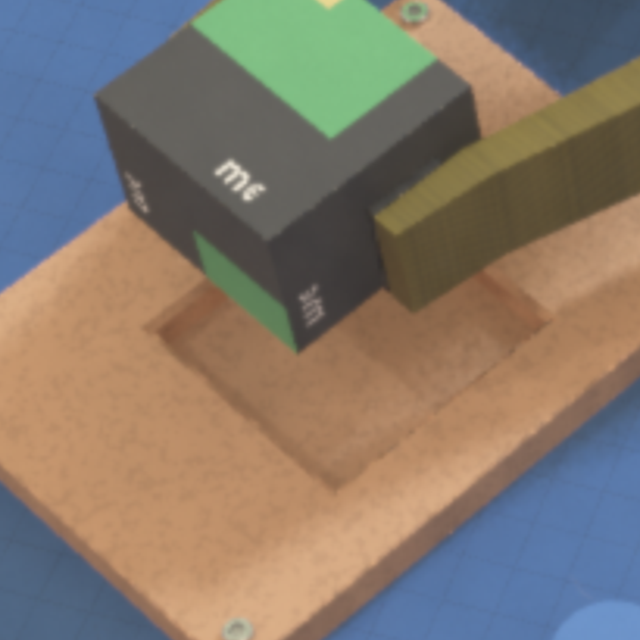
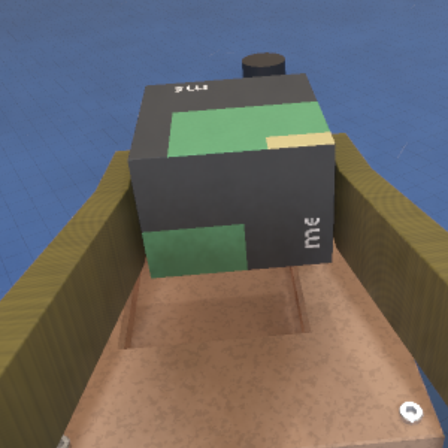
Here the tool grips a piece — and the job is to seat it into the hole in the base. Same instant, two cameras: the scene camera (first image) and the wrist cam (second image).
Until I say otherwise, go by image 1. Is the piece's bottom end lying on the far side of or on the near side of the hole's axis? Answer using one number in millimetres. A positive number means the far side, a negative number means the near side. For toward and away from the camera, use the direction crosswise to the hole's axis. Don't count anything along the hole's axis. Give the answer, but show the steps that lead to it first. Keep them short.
Image 1: bottom at (311, 206), hole at (349, 322)
Image 2: bottom at (237, 221), hole at (213, 279)
Let g be the gap along the axis, d the offset away from image 1's camera, and s the offset to the right in image 1
s ≈ -1.3 mm
In image 1 it looks 19.5 mm out along the axis: 0.59 g + 0.81 d = 19.5
In image 2 it looks 14.0 mm out along the axis: 0.78 g - 0.35 d - 0.52 s = 14.0
Solving: g = 21.0 mm, d = 8.8 mm
So: 8.8
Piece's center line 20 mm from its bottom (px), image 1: (292, 130)
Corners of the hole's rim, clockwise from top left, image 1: (152, 327), (362, 166), (545, 317), (334, 487)
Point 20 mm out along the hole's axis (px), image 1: (331, 250)
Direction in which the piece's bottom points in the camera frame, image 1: [-0.01, 0.58, 0.81]
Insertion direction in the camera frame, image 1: [-0.01, 0.58, 0.81]
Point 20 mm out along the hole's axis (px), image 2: (206, 220)
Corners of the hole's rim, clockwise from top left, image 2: (140, 239), (284, 227), (305, 329), (122, 345)
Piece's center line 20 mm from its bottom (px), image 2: (231, 151)
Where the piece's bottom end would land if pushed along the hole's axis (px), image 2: (243, 284)
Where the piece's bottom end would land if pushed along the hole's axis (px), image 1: (330, 282)
